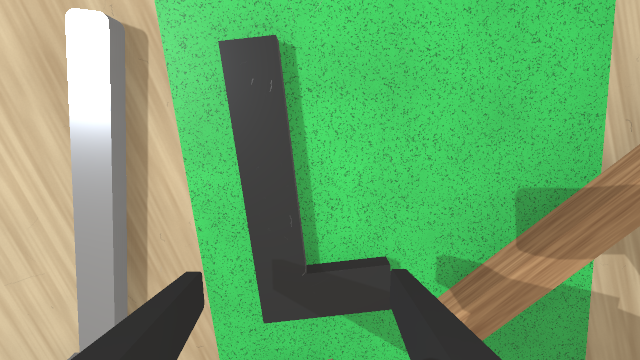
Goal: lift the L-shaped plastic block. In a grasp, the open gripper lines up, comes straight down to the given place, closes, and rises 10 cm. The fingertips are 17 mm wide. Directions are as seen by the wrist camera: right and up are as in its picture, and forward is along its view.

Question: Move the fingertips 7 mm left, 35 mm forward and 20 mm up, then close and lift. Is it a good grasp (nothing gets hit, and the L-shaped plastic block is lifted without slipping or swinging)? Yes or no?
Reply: Yes
